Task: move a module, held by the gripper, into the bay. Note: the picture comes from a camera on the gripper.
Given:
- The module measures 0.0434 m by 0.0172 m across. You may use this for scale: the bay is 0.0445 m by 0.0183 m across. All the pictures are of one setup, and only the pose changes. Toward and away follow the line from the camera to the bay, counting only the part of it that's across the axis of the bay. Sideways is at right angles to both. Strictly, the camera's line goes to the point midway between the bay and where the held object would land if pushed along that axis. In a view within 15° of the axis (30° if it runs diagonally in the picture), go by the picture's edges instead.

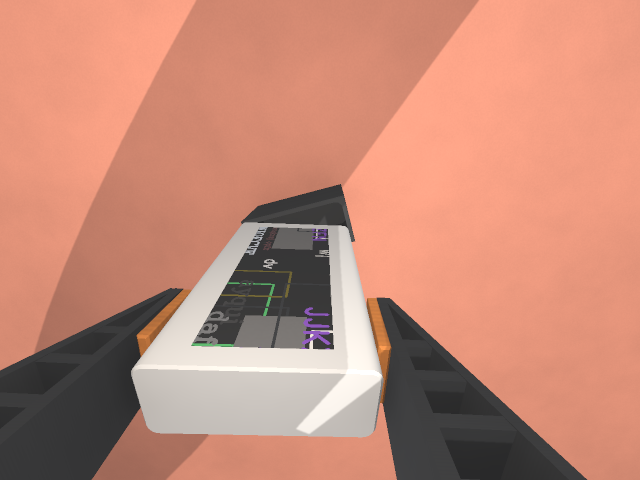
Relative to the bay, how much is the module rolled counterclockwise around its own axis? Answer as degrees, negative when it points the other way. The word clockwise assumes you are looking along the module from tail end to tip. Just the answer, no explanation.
-17
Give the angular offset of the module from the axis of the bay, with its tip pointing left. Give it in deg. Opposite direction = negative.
+2
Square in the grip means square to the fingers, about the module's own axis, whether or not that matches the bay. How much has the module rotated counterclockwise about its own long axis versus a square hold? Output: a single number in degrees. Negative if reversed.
0
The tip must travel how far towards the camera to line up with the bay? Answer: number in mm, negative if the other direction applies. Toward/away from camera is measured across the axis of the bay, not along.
+0.3
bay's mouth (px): (298, 232)

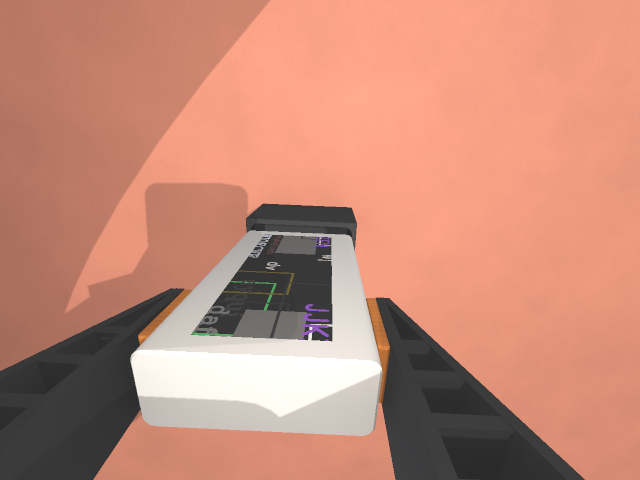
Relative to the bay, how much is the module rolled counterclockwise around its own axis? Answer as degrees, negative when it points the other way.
0
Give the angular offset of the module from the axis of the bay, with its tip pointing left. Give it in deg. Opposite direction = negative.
0
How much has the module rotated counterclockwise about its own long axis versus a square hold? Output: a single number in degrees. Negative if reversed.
0
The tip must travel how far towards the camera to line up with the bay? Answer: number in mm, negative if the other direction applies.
0.0
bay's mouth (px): (300, 245)

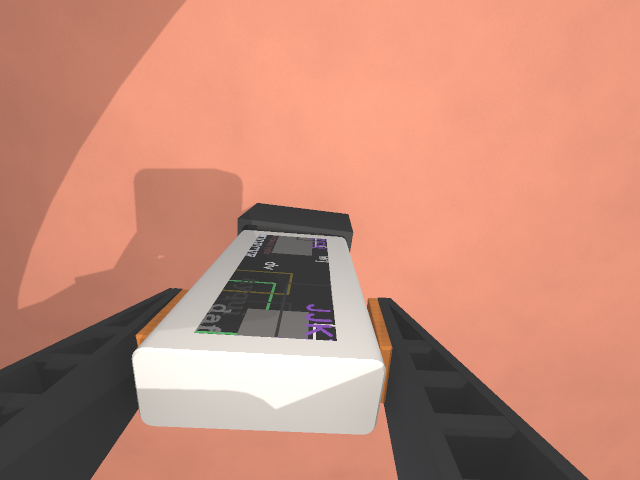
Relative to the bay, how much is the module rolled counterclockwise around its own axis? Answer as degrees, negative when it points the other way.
+2
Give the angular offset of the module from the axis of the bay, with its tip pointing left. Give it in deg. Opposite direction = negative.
+2
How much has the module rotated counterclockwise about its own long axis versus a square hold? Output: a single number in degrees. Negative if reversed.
-3
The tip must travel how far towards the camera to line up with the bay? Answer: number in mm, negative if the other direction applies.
-0.1
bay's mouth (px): (293, 250)

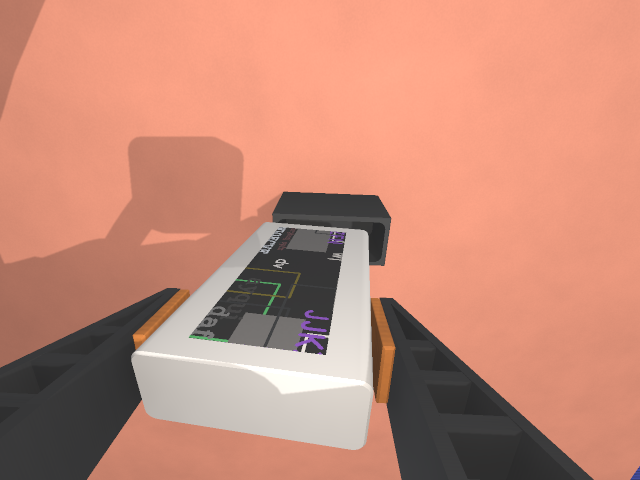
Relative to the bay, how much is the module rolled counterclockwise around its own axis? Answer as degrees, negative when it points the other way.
0
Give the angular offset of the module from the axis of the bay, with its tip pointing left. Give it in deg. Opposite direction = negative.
-7
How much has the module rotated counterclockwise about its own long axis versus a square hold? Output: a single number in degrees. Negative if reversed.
0
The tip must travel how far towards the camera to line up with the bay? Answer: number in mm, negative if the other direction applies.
+0.8
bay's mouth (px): (330, 241)

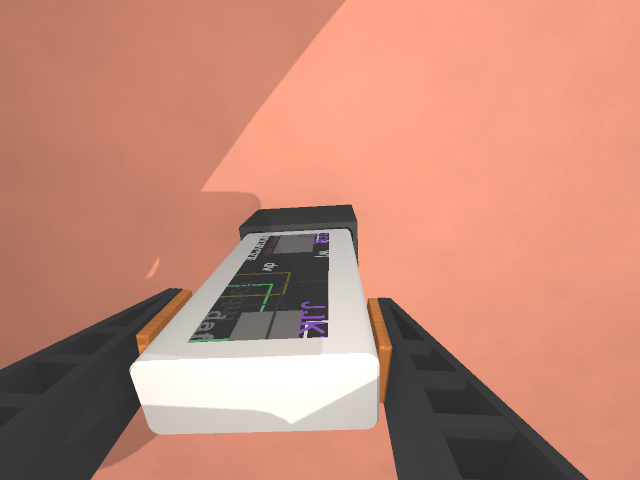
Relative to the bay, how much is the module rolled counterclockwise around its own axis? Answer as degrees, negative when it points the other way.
0
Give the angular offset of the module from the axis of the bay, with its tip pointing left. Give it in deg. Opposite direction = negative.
0
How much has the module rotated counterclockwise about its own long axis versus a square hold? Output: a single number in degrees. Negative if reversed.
+6
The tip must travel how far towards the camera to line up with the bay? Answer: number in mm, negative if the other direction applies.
+0.1
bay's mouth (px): (299, 250)

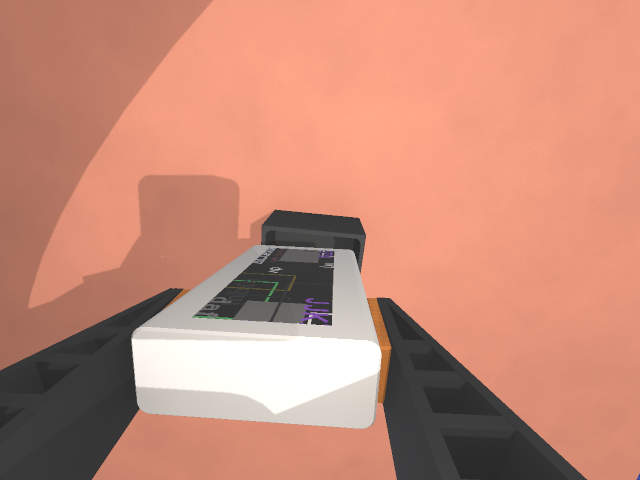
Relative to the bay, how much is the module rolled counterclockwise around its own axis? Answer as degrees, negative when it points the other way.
+3
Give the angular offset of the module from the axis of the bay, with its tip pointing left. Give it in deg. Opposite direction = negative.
-3
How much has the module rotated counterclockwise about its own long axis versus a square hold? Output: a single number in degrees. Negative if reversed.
0
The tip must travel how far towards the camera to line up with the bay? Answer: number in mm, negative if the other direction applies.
+1.1
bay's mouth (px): (312, 253)

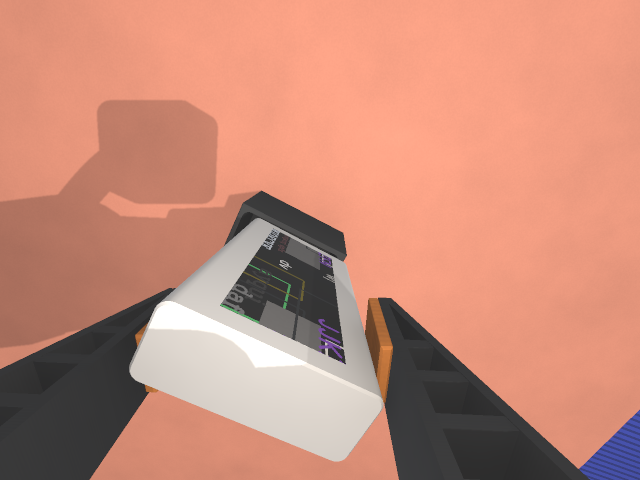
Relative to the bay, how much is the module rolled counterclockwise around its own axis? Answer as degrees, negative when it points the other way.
-1
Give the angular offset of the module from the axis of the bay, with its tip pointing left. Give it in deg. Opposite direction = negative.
+1
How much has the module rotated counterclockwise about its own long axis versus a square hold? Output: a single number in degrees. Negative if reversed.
-27
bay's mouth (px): (284, 252)

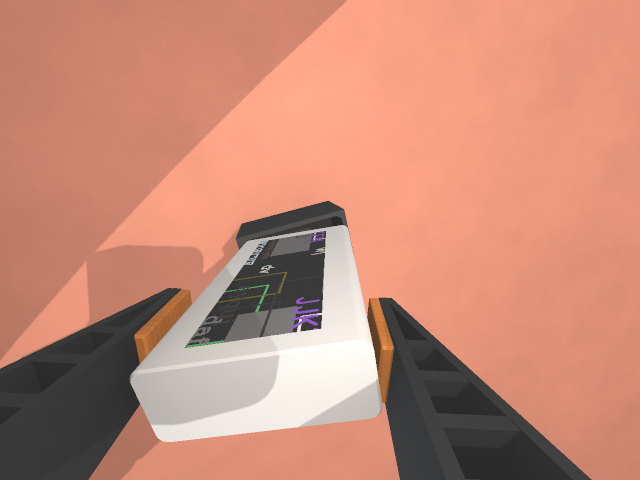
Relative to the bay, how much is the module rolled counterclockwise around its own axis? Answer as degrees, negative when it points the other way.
-3
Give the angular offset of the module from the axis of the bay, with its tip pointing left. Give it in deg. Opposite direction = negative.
-13
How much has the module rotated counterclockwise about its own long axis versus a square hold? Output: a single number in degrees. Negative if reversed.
+12
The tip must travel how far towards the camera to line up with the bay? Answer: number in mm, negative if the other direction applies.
-0.2
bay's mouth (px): (297, 247)
